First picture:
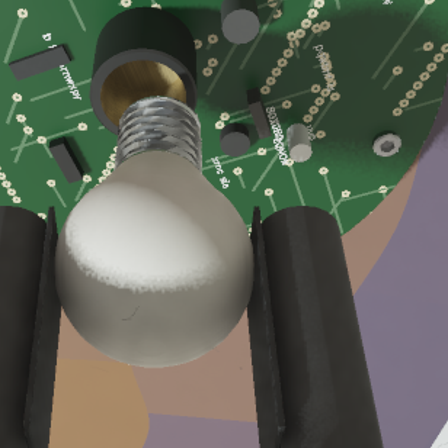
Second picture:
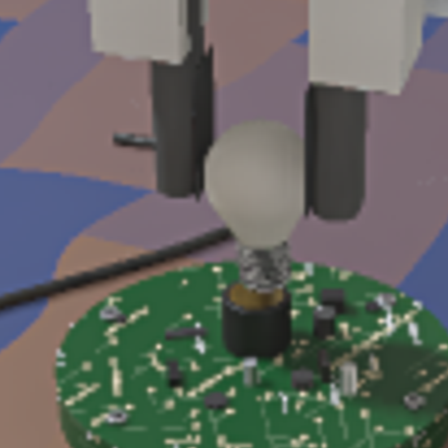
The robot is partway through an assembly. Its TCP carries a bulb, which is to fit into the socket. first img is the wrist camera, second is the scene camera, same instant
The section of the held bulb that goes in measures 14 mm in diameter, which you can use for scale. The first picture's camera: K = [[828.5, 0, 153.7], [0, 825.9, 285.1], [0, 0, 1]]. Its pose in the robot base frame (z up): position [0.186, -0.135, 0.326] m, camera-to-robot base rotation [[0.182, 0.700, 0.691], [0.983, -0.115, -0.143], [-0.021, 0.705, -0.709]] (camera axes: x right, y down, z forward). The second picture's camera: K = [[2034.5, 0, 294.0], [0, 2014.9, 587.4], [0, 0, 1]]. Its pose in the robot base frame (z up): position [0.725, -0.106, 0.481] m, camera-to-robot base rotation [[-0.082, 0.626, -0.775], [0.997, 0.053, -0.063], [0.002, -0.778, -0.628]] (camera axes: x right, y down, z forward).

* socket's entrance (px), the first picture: (143, 98)
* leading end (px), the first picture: (159, 127)
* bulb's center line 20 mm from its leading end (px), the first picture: (156, 213)
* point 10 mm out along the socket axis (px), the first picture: (141, 132)
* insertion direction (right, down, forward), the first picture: [0.02, -0.71, 0.71]
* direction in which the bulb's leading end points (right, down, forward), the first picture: [0.03, -0.77, 0.64]
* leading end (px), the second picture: (265, 277)
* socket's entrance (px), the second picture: (256, 293)
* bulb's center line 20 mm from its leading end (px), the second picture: (261, 213)
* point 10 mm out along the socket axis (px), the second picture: (255, 260)
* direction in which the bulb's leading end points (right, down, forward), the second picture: [0.03, 0.72, 0.69]
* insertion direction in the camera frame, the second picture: [0.00, 0.78, 0.63]
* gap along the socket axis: 6.2 mm
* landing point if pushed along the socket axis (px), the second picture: (265, 298)
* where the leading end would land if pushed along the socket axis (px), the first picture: (160, 106)

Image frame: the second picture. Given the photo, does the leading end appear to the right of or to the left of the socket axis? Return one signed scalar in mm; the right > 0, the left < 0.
2.3

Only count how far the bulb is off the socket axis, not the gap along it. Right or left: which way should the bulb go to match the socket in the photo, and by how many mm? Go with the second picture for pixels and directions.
Left, 2.3 mm

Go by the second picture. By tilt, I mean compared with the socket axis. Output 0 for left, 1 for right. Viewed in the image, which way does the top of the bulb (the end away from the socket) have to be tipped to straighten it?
1

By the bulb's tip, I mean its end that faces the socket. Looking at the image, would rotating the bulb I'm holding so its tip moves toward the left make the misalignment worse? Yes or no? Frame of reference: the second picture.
No

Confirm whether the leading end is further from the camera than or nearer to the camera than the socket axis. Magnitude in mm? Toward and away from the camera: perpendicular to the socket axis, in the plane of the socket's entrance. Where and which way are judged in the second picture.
2.3 mm nearer

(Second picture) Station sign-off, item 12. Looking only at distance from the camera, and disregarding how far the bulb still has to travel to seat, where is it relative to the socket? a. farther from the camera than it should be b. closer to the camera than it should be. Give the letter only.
b

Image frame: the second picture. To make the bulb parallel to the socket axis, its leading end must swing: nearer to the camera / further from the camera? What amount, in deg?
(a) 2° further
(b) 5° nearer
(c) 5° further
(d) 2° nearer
b

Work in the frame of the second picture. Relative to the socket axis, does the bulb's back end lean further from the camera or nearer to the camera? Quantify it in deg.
5° nearer
